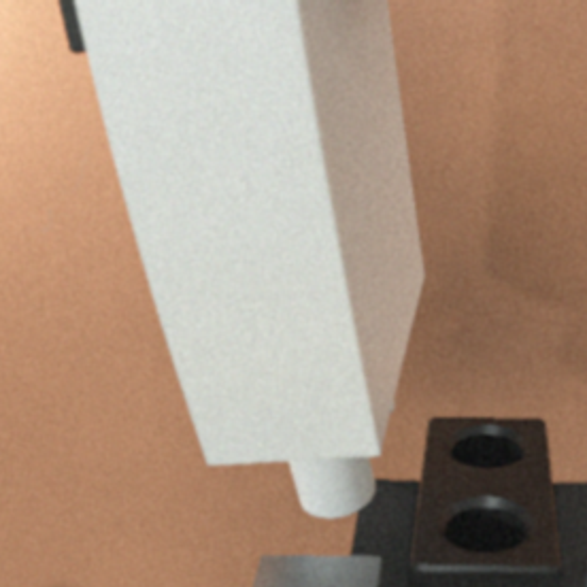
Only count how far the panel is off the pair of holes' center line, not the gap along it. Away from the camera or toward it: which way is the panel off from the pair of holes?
away
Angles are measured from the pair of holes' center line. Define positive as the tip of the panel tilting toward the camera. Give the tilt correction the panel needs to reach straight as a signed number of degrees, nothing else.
5
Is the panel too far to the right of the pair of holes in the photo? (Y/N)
N
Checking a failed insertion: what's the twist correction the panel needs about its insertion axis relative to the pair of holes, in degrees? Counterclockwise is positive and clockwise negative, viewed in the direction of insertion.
3°
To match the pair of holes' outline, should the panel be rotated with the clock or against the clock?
against
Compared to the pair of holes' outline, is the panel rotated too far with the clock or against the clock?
with
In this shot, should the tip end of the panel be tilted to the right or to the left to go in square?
It should be tilted to the left.
